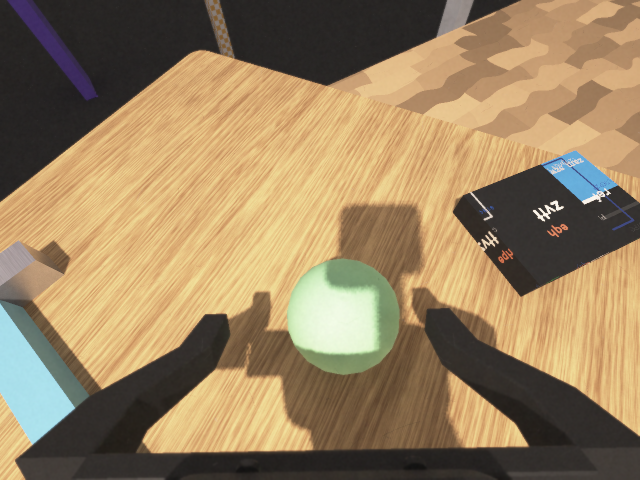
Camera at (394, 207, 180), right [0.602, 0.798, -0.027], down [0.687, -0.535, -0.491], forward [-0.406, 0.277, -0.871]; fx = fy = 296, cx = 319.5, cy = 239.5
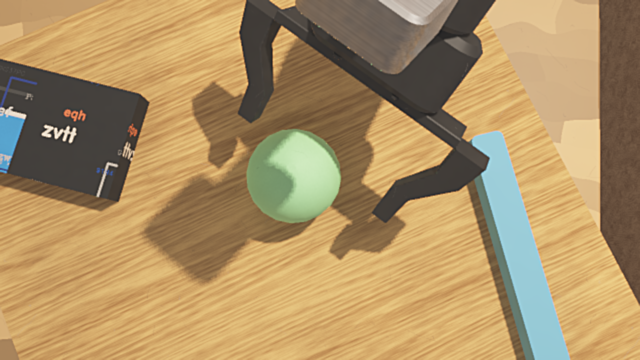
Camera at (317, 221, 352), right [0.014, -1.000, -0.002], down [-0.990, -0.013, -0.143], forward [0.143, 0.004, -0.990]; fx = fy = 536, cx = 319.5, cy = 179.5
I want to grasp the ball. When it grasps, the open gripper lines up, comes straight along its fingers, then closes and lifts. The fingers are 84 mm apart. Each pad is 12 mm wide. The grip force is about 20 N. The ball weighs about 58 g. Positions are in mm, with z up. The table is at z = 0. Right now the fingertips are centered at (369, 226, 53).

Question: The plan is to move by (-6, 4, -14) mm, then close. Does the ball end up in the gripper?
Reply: Yes.

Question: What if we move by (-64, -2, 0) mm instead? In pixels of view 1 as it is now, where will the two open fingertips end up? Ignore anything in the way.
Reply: (166, 226) and (329, 222)

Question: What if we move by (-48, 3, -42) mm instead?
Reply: (216, 275) and (351, 272)
